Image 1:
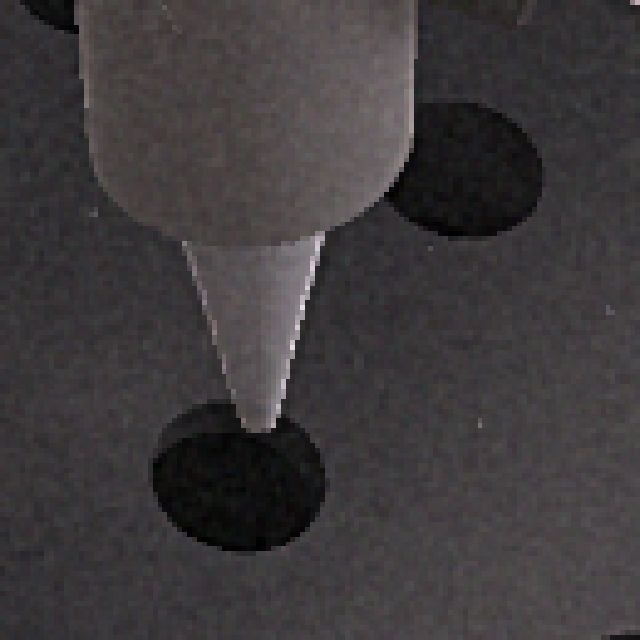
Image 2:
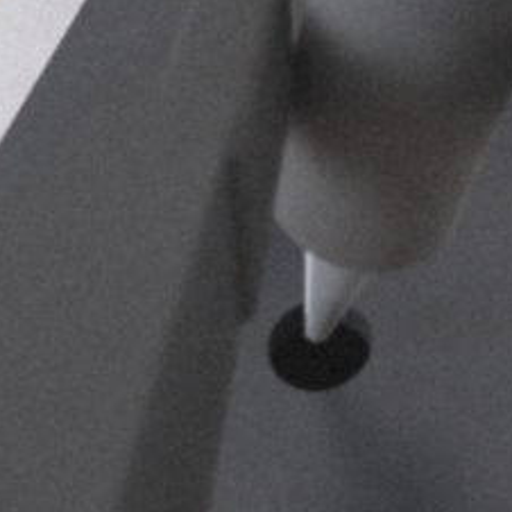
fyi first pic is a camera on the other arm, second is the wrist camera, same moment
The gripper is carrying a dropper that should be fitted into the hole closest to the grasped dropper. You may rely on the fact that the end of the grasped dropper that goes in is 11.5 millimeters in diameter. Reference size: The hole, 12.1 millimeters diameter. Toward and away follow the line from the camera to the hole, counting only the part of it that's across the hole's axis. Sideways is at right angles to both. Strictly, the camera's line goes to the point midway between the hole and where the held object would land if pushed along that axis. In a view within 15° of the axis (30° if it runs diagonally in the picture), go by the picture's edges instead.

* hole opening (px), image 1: (237, 475)
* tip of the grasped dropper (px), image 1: (258, 419)
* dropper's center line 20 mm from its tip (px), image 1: (251, 222)
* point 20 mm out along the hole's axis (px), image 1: (293, 325)
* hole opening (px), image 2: (320, 343)
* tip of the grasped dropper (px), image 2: (316, 332)
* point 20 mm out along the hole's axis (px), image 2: (308, 233)
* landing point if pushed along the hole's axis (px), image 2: (319, 357)
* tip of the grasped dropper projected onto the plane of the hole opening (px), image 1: (245, 454)
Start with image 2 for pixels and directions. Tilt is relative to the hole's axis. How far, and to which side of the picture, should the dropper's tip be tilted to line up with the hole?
13° to the right
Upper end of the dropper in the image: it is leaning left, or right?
right
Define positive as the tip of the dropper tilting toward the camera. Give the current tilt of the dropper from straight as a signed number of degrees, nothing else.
-7
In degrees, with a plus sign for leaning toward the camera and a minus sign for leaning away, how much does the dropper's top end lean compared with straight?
+7°
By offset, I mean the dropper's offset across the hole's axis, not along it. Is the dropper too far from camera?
No
